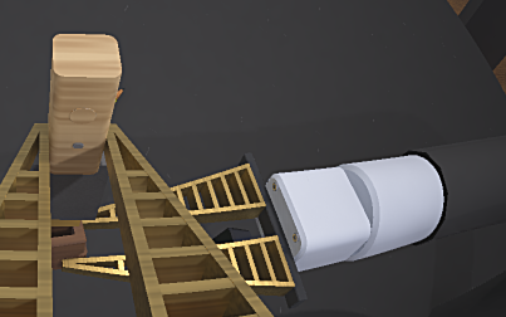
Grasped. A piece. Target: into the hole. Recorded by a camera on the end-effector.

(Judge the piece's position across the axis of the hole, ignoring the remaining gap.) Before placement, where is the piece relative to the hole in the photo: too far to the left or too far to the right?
It's too far to the right.

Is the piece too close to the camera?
Yes.

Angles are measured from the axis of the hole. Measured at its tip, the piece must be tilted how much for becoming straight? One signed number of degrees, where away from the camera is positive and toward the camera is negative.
-6°

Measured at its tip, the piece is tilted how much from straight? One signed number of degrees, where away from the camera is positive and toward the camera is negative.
+6°

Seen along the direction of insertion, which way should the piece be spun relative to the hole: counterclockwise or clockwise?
It should be spun counterclockwise.
